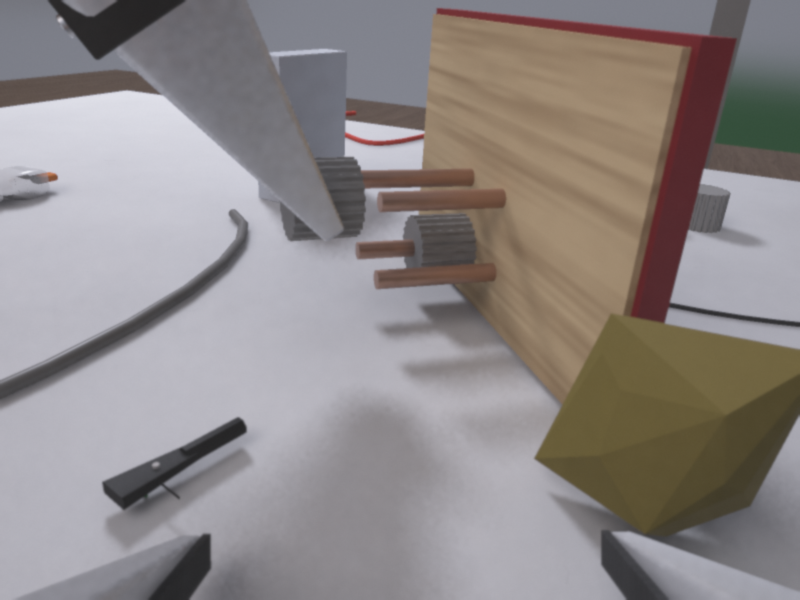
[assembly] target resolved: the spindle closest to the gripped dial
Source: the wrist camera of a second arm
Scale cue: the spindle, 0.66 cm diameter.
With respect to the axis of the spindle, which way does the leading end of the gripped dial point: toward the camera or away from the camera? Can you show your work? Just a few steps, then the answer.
Leading end at [353, 197]
10 mm back along its center line: [322, 198]
If it were straight, that would be at [322, 197]
The difference has a component of 0.3 px toward the camera
At about 0.59 px/mm, that's 0.3 / 0.59 = 0.5 mm
Its rear end leans asin(0.5 / 10) = 3° that way, so its leading end points away from the camera
So: Away

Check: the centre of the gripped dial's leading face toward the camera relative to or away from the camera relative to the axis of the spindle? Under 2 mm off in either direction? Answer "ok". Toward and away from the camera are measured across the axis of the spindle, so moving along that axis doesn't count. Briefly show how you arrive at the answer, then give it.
Leading end at [353, 197], spindle at [379, 202]
Gap along the axis ≈ 8.5 mm
Pushed straight on, it lands at [380, 196]
Its miss has a component of 0.6 px toward the camera
Scale that way ≈ 0.84 px/mm
Offset = 0.6 / 0.84 = 0.7 mm
So: ok

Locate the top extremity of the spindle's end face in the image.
[379, 191]

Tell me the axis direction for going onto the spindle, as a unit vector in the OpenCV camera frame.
[0.95, -0.07, 0.29]

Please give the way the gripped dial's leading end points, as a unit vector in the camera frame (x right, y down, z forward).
[0.93, -0.09, 0.34]

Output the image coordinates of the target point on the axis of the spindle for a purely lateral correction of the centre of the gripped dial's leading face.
[353, 202]
